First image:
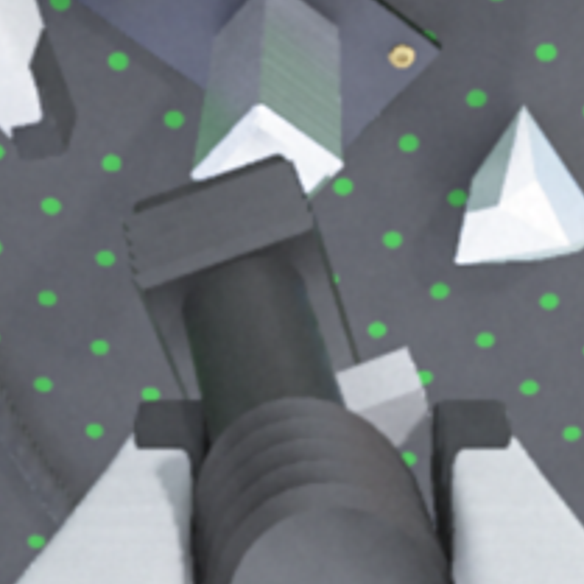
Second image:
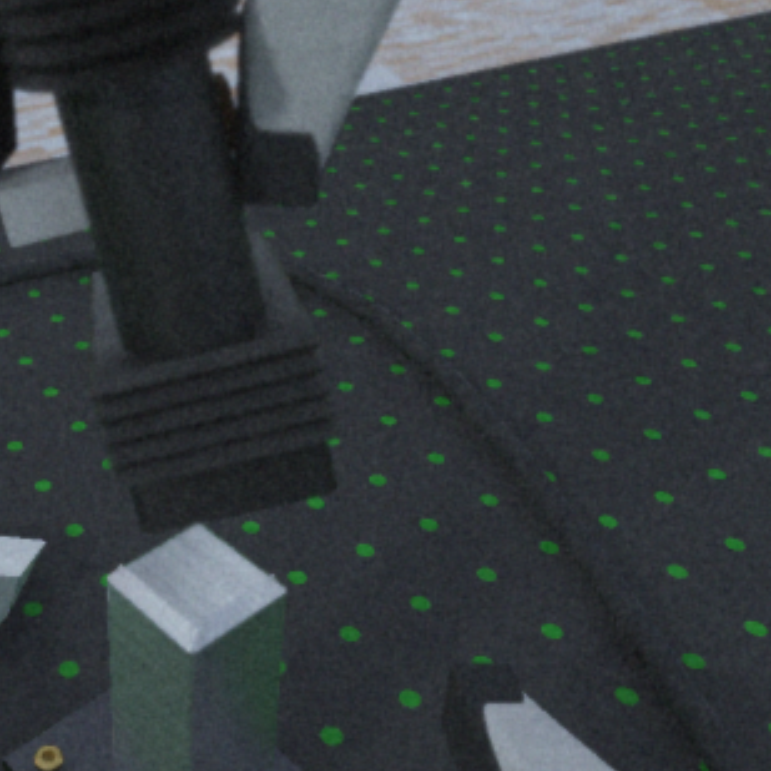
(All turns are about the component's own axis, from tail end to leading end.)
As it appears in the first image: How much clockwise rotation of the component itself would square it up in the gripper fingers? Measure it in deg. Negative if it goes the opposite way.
13

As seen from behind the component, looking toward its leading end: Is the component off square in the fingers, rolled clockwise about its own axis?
No

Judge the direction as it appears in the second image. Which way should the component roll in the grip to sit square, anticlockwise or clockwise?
Clockwise

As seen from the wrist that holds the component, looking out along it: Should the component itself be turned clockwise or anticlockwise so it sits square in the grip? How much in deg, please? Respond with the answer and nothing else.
Clockwise, 13°
